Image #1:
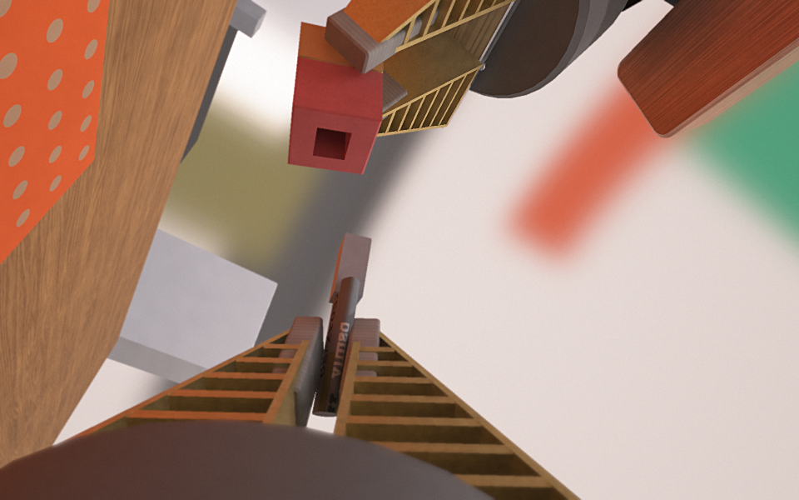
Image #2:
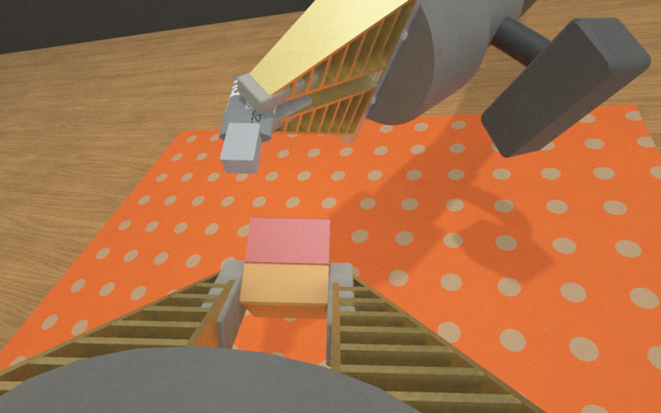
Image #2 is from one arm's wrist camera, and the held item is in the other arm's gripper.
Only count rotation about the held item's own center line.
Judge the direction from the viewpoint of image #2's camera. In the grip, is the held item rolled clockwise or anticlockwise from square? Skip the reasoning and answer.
Anticlockwise
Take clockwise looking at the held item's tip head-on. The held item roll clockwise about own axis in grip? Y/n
No
